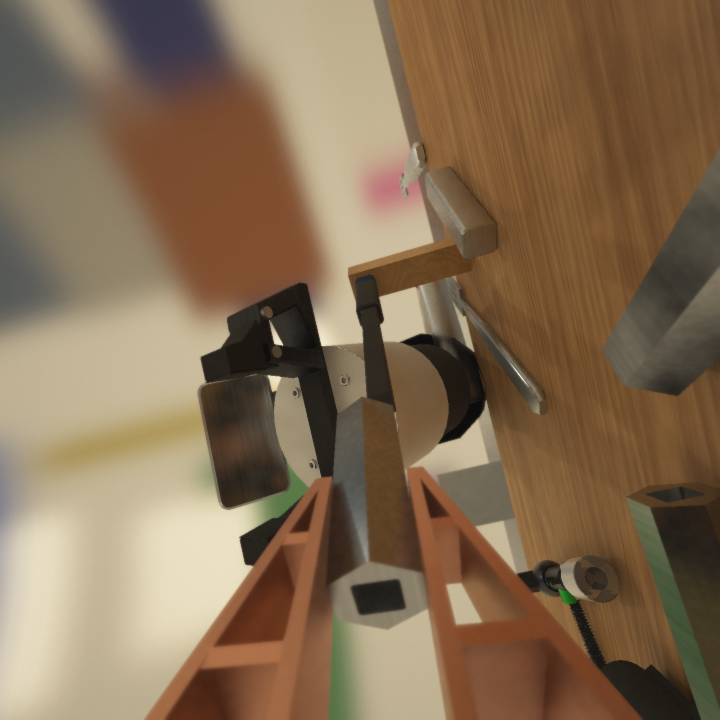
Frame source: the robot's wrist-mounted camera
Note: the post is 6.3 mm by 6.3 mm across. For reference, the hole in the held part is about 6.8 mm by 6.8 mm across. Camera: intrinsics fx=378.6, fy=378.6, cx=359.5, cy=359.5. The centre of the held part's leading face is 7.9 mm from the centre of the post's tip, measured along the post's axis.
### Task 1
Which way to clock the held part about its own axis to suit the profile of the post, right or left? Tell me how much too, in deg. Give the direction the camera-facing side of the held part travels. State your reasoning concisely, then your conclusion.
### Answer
Across its leading end, its midline runs from (340, 427) to (395, 418)
Matched to the post, that would run from (341, 429) to (394, 416)
So it's rolled about 5° right
Final answer: left, 5°
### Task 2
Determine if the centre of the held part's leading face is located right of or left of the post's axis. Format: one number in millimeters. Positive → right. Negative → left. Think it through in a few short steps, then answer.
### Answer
Leading end at (367, 422), post at (381, 404)
Gap along the axis ≈ 7.9 mm
Pushed straight on, it lands at (366, 404)
Its miss has a component of 14.9 px left
Scale that way ≈ 3.95 px/mm
Offset = 14.9 / 3.95 = 3.8 mm
Final answer: -3.8
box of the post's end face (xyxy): [366, 391, 396, 417]
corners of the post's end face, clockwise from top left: (366, 397), (390, 391), (396, 411), (372, 417)
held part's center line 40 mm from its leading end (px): (378, 589)
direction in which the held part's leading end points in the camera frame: [-0.02, -0.43, 0.90]
